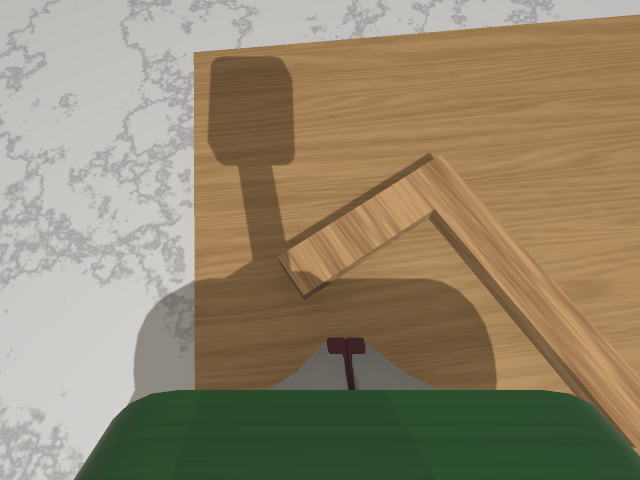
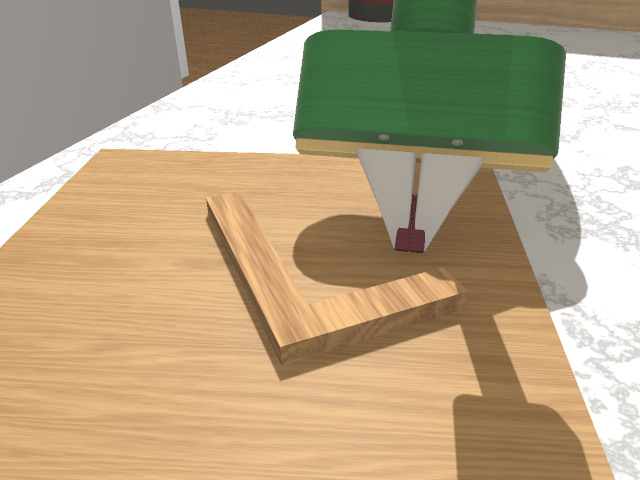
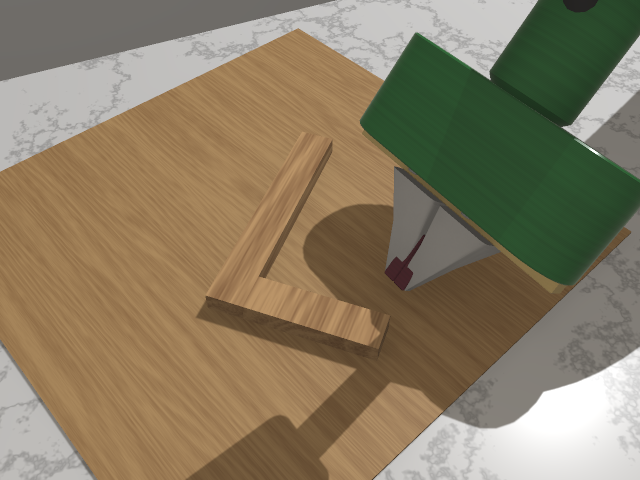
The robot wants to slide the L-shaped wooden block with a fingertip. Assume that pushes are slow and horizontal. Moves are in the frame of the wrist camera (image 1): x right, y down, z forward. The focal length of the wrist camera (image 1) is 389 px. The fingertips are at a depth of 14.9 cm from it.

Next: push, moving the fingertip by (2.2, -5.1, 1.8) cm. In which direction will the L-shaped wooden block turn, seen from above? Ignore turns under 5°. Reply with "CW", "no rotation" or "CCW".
CW
